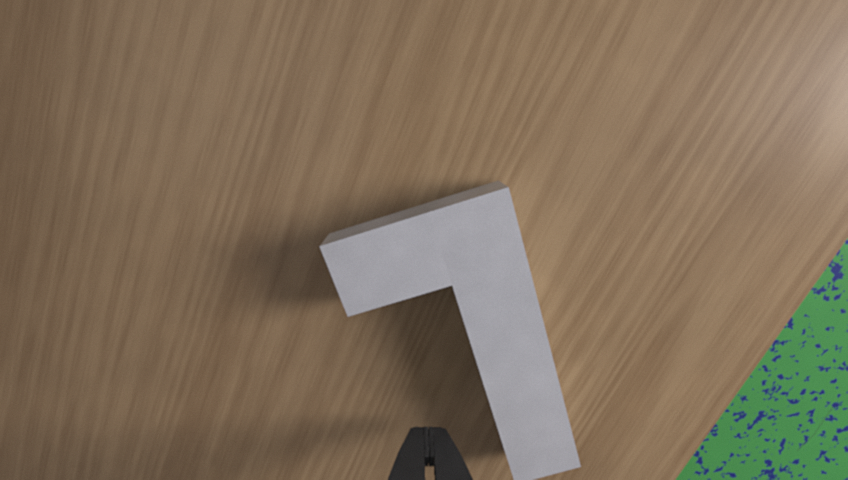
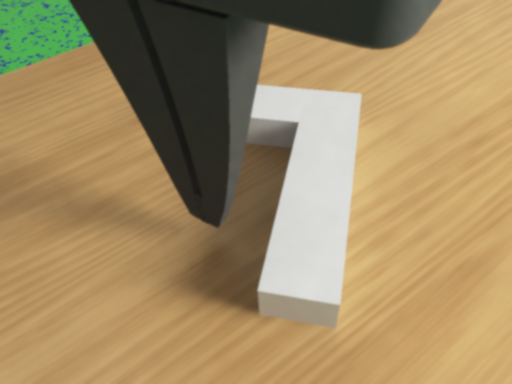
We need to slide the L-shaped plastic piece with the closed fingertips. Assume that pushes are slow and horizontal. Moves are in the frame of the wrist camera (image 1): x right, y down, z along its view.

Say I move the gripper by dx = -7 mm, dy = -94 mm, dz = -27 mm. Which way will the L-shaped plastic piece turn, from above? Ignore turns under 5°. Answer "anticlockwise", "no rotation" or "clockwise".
clockwise

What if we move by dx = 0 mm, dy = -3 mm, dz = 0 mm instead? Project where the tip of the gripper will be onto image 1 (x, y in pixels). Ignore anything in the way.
[427, 423]
